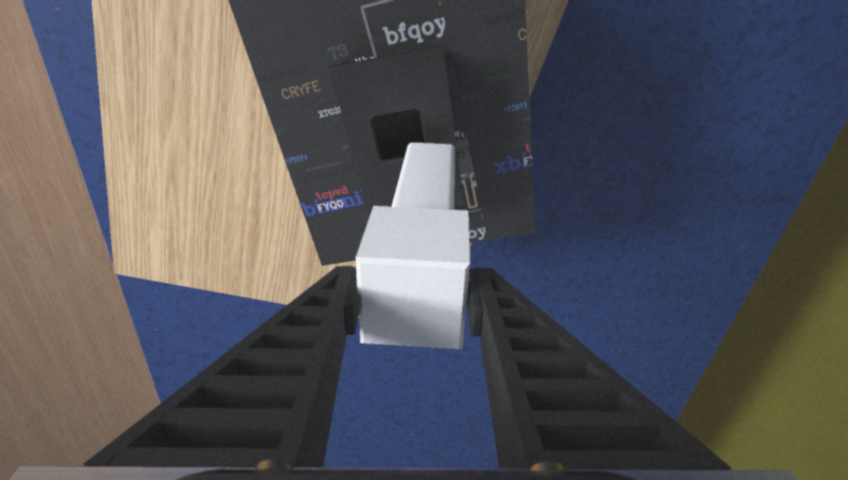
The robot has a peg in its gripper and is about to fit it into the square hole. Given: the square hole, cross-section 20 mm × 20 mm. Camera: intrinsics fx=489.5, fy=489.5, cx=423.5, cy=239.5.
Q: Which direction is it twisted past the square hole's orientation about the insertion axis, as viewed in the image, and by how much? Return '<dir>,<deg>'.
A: clockwise,10.8
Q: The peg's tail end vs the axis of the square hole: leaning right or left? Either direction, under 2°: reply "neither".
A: Left
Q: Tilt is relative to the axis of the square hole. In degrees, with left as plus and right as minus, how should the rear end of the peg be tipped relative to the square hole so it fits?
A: -5.5°
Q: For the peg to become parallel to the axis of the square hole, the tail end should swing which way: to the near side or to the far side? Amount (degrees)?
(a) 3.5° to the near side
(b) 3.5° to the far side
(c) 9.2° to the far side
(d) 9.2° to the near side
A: b
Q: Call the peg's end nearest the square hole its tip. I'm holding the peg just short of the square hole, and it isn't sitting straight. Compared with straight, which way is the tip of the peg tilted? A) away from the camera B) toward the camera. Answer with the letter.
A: A
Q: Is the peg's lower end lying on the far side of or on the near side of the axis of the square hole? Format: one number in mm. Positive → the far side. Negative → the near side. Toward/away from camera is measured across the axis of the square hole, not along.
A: 7.8
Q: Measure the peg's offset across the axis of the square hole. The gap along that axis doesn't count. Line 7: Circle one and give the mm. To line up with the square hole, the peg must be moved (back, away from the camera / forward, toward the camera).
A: Forward, toward the camera, 7.8 mm
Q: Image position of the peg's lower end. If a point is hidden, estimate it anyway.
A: (431, 165)
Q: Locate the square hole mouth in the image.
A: (399, 137)
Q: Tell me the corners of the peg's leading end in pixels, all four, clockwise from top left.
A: (410, 143), (453, 145), (451, 185), (409, 183)
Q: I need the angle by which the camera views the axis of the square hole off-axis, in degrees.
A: 21.7
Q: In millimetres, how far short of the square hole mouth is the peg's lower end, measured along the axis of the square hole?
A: 12.8 mm
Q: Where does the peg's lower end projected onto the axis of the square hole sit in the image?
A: (399, 149)
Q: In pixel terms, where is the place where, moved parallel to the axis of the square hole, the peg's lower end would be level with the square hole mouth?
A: (429, 152)
